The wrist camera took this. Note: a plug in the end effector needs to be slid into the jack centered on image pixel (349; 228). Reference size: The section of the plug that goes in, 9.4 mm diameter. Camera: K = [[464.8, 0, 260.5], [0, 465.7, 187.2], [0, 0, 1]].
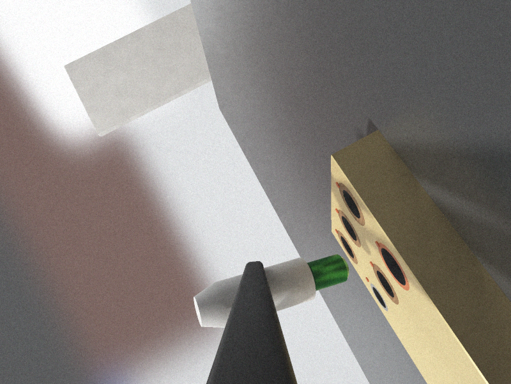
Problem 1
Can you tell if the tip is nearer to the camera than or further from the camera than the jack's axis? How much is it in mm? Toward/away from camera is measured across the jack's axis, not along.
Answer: 8 mm nearer
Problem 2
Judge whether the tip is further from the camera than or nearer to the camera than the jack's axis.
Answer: Nearer
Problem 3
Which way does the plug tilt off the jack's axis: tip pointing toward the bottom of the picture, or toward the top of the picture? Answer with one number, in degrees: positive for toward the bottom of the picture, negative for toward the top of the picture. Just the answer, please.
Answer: 11
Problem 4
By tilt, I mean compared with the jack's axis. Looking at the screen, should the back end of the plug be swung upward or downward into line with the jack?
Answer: downward
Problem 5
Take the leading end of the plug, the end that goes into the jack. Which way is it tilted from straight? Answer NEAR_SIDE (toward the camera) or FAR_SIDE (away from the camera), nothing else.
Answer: FAR_SIDE
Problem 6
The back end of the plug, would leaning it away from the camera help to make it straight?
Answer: Yes
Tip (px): x=344, y=266
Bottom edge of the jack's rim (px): x=356, y=240
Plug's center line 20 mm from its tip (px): x=288, y=283
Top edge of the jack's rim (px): x=341, y=216
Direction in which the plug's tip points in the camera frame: [0.93, -0.22, 0.29]
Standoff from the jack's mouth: 10 mm
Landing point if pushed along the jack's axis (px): x=369, y=252
